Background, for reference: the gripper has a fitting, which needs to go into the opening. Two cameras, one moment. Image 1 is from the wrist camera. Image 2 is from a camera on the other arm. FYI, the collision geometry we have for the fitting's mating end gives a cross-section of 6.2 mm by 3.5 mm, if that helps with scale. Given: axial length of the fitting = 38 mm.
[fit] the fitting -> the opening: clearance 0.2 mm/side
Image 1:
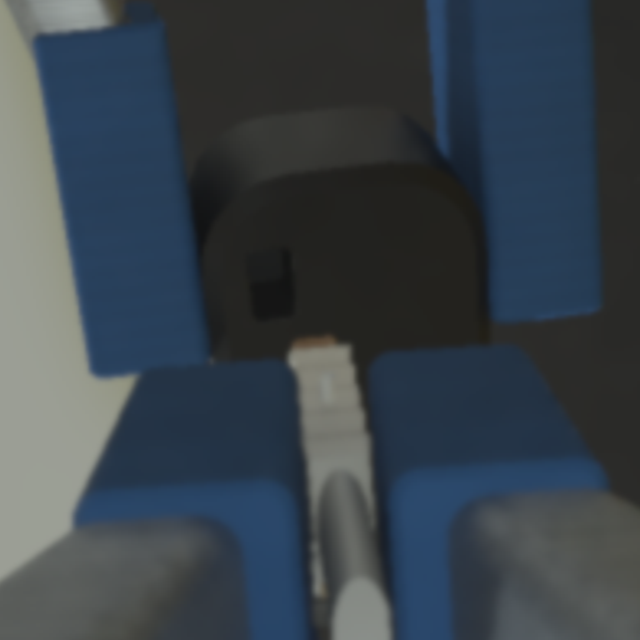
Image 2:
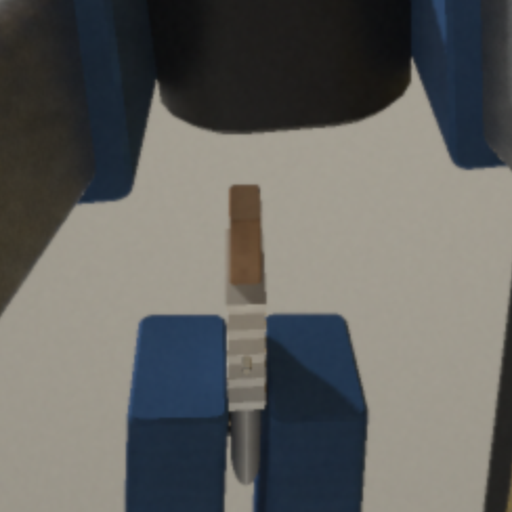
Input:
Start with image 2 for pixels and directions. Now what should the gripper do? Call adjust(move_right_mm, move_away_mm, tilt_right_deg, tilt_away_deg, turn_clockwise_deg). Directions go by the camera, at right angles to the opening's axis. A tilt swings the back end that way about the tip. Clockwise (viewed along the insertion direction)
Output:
adjust(-1.5, -1.1, 5, 1, -1)
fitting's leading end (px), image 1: (316, 372)
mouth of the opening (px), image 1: (272, 285)
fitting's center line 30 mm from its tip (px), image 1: (351, 574)
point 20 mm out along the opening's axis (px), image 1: (306, 387)
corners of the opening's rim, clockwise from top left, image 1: (245, 253), (290, 247), (297, 317), (254, 323)
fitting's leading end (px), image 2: (245, 201)
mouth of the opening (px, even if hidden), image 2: (218, 90)
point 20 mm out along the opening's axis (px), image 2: (235, 243)
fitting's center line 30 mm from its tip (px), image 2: (245, 403)
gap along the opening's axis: 15.3 mm
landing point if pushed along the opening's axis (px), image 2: (233, 83)
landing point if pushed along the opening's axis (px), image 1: (289, 295)
